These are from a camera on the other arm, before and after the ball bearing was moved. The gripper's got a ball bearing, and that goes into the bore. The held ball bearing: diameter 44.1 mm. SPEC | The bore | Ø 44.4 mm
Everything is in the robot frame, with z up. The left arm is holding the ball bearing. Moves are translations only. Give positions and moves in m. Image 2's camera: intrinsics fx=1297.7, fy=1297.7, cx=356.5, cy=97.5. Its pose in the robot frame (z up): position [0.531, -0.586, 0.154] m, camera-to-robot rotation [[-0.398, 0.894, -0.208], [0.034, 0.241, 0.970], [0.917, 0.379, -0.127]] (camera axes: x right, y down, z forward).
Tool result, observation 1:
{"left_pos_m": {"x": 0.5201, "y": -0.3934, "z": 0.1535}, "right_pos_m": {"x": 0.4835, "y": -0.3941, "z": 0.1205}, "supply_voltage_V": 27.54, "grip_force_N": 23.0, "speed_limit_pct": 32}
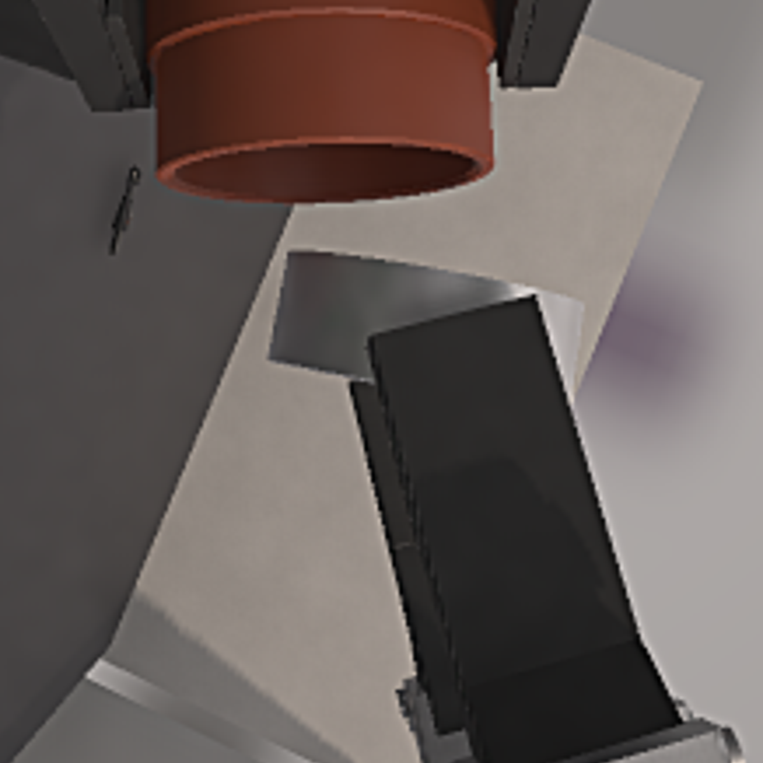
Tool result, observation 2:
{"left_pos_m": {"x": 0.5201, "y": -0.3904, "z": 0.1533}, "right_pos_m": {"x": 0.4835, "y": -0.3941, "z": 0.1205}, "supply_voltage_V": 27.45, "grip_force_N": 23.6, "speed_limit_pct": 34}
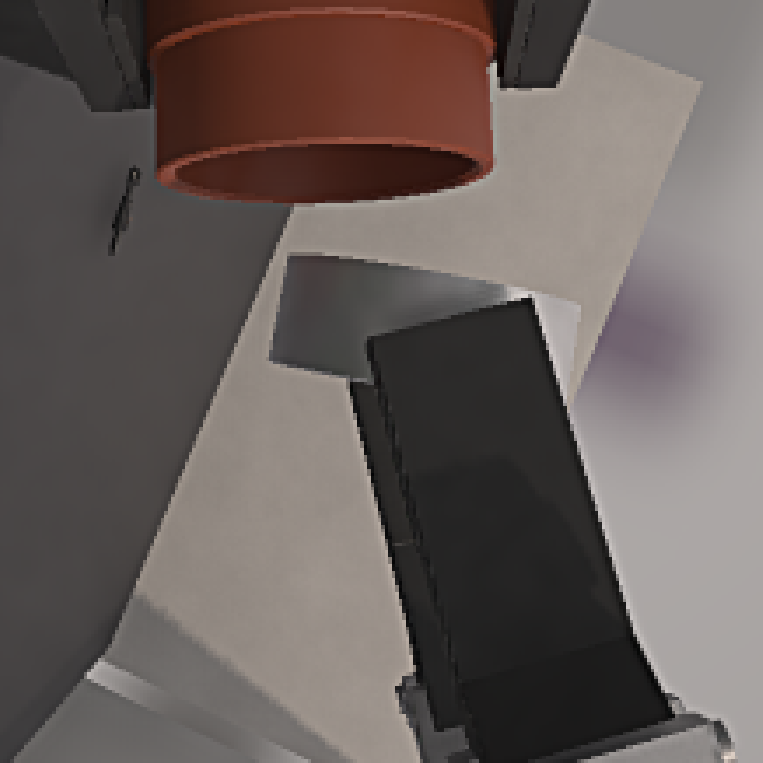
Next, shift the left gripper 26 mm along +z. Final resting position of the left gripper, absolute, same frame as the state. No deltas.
{"x": 0.5201, "y": -0.3904, "z": 0.1793}
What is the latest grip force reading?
23.6 N
